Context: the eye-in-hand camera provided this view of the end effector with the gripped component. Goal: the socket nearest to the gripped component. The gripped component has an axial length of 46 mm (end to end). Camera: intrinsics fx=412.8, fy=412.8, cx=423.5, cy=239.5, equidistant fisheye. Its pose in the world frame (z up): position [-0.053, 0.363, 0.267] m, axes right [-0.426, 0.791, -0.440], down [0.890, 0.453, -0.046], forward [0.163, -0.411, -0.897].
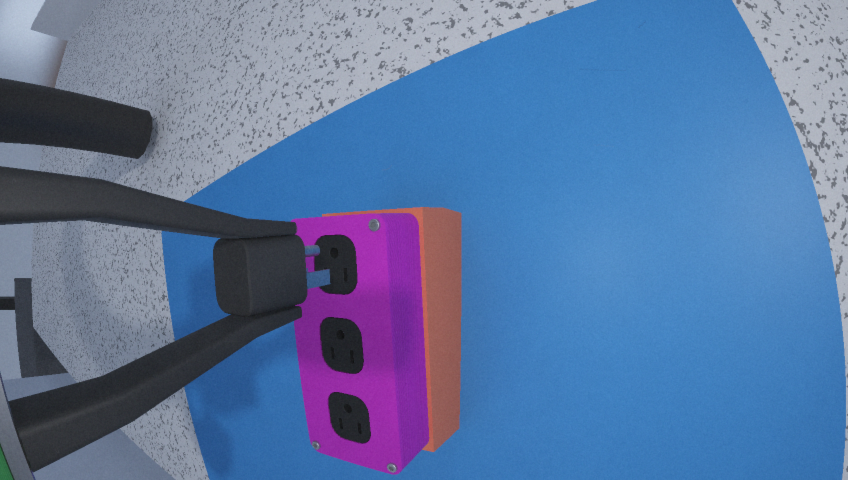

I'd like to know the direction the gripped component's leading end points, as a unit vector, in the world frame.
[-0.11, -0.01, -0.99]
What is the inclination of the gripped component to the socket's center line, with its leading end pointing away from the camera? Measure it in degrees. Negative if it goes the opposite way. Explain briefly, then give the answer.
Leading end at [317, 263]
30 mm back along its center line: [264, 272]
If it were straight, that would be at [266, 272]
The difference has a component of 2.1 px away from the camera
At about 1.72 px/mm, that's 2.1 / 1.72 = 1.2 mm
Its back end leans asin(1.2 / 30) = 2° that way, so its leading end points toward the camera
So: -2
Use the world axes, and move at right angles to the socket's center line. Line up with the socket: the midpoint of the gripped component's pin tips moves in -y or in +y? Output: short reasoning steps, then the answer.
Move down in the image ≈ 1.8 mm, along [0.80, 0.59, -0.11]
Move away from the camera ≈ 13.2 mm, along [0.60, -0.80, -0.02]
y: 1.8 × 0.59 + 13.2 × -0.8 = -9.5 mm
So: -y
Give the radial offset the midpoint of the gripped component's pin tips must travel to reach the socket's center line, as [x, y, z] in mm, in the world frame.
[9.3, -9.5, -0.4]
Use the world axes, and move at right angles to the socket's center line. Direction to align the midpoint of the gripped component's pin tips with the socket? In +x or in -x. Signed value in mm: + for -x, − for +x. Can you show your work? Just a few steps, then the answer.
Move down in the image ≈ 1.8 mm, along [0.80, 0.59, -0.11]
Move away from the camera ≈ 13.2 mm, along [0.60, -0.80, -0.02]
x: 1.8 × 0.8 + 13.2 × 0.6 = 9.4 mm
So: -9.4
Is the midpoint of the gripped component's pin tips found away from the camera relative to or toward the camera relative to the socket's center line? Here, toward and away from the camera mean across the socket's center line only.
toward
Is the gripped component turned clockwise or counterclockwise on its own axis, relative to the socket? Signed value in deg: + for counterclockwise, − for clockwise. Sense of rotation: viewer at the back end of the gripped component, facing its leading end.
-1
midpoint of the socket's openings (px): [334, 264]
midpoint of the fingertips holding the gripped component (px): [283, 269]
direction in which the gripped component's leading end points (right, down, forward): [0.47, -0.06, 0.88]
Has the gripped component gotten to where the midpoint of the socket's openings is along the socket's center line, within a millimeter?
no
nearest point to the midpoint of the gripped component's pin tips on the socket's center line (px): [296, 271]
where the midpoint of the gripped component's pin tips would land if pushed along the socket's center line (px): [354, 257]
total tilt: 2°
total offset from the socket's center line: 13.3 mm
